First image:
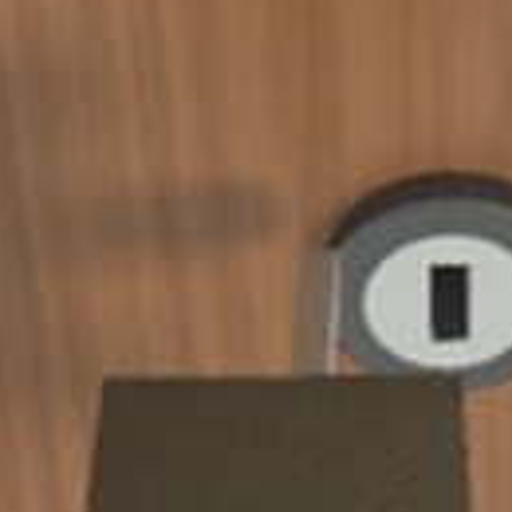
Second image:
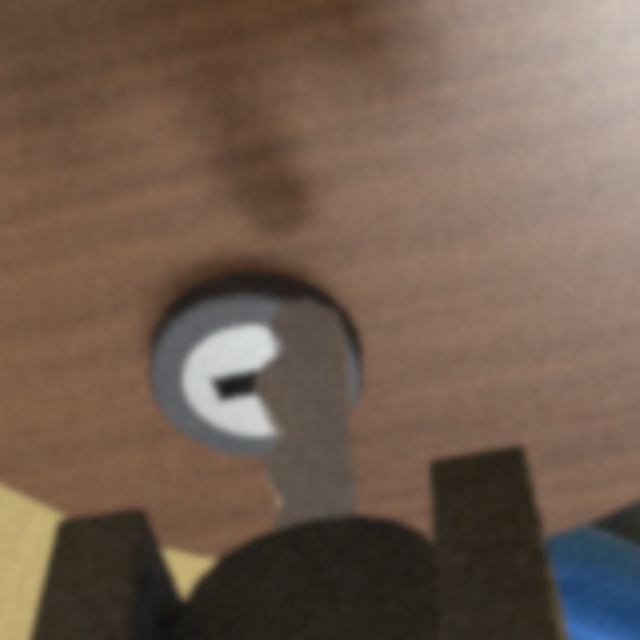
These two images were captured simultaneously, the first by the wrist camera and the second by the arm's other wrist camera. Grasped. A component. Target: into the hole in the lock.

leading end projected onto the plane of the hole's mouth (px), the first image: [322, 236]
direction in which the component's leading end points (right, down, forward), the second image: [-0.07, -0.54, 0.84]
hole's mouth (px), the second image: [255, 381]
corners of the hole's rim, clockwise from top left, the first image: [429, 264], [469, 262], [469, 340], [430, 342]
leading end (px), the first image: [321, 268]
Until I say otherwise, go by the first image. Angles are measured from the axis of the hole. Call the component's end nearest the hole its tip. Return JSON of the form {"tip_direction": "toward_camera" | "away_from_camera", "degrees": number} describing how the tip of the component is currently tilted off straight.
{"tip_direction": "away_from_camera", "degrees": 4}
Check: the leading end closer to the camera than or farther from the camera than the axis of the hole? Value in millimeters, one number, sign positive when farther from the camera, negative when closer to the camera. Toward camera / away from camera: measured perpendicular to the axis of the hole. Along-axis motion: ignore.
-7.0
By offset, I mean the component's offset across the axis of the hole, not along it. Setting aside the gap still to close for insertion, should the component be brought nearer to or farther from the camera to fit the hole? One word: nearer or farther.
farther
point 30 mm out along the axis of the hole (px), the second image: [239, 624]
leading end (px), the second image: [298, 313]
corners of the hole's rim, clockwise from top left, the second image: [209, 377], [291, 361], [301, 386], [219, 402]
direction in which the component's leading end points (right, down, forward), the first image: [0.04, -0.53, 0.85]
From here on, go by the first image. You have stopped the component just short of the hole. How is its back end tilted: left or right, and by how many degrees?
Left, 2°
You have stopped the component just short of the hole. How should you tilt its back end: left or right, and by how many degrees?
Right, 2°
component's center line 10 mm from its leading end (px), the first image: [315, 348]
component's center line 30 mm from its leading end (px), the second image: [312, 547]
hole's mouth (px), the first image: [449, 303]
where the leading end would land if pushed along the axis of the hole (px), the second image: [299, 287]
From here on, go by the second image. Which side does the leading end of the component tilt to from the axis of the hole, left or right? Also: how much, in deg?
left, 3 deg
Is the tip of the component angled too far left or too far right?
Too far left
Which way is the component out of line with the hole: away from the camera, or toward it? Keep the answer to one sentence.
It is out of line toward the camera.
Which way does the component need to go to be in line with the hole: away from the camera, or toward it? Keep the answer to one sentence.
It needs to go away from the camera.
